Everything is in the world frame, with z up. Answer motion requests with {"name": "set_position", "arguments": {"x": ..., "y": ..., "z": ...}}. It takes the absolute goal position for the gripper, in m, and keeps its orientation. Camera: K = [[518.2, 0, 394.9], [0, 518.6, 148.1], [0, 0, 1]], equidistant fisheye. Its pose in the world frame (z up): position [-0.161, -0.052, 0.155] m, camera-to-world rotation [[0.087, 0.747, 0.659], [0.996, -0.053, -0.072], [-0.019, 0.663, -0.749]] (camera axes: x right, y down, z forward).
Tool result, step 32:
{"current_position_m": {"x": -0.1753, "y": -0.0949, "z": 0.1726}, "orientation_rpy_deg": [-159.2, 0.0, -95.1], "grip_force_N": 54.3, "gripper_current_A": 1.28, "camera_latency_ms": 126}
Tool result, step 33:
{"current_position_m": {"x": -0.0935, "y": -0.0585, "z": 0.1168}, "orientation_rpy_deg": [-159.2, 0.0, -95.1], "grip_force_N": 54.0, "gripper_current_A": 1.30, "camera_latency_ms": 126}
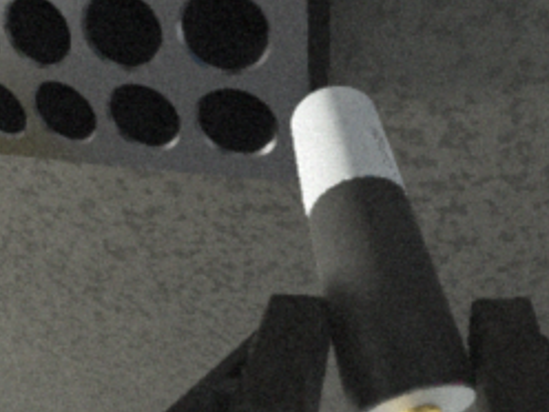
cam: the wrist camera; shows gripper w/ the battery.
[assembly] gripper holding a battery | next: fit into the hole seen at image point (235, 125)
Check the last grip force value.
54.0 N
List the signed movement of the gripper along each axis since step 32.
{"x": 0.0818, "y": 0.0364, "z": -0.0558}
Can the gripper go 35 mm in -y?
{"name": "set_position", "arguments": {"x": -0.0935, "y": -0.0935, "z": 0.1168}}
